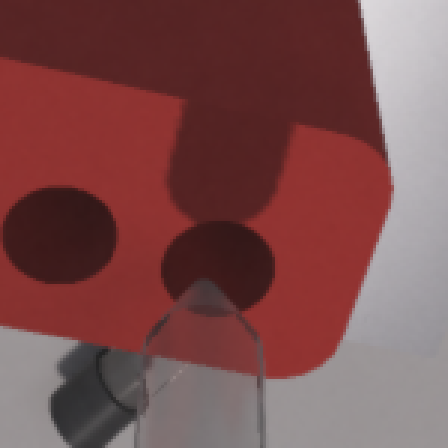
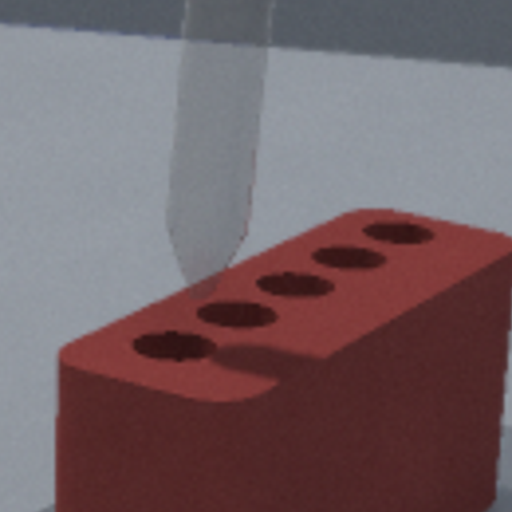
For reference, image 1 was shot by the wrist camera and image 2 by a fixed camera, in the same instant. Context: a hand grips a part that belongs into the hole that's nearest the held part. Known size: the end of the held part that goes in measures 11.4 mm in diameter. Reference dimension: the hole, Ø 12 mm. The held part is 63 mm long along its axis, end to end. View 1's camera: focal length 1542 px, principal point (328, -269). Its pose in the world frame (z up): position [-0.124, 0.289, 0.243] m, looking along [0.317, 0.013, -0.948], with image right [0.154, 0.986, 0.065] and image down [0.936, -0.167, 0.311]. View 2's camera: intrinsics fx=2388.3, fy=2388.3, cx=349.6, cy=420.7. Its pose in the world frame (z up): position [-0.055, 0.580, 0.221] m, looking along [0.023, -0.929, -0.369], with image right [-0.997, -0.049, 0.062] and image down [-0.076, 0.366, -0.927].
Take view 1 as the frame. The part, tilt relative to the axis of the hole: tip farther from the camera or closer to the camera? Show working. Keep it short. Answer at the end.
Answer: Tip at (203, 291)
20 mm back along its center line: (201, 429)
If it were straight, that would be at (200, 441)
The difference has a component of 11.2 px closer to the camera
At about 9.26 px/mm, that's 11.2 / 9.26 = 1.2 mm
Its rear end leans asin(1.2 / 20) = 3° that way, so its tip points farther from the camera
Answer: farther
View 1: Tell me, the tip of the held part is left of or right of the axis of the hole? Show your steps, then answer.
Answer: Tip at (203, 291), hole at (218, 269)
Gap along the axis ≈ 7.2 mm
Pushed straight in, it lands at (204, 246)
Its miss has a component of 14.2 px left
Scale that way ≈ 9.59 px/mm
Offset = 14.2 / 9.59 = 1.5 mm
Answer: left
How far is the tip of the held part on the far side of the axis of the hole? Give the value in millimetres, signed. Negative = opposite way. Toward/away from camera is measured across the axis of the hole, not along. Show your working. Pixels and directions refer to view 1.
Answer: View 1: tip at (203, 291), hole at (218, 269)
View 2: tip at (199, 296), hole at (174, 346)
Let g be the gap along the axis, d the offset away from view 1's camera, and s the offset to the right in view 1
s ≈ -1.5 mm
In view 1 it looks 2.1 mm out along the axis: 0.61 g + 0.8 d + 0.01 s = 2.1
In view 2 it looks 7.0 mm out along the axis: 0.94 g + 0.1 d - 0.33 s = 7.0
Solving: g = 7.2 mm, d = -2.9 mm
Answer: -2.9
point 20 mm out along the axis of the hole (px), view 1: (217, 407)
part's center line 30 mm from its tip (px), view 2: (221, 85)
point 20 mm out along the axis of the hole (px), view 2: (179, 207)
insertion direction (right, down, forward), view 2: [-0.06, 0.93, 0.37]
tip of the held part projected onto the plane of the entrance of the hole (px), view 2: (197, 345)
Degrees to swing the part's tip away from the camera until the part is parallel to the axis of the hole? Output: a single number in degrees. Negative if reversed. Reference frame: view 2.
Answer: -1
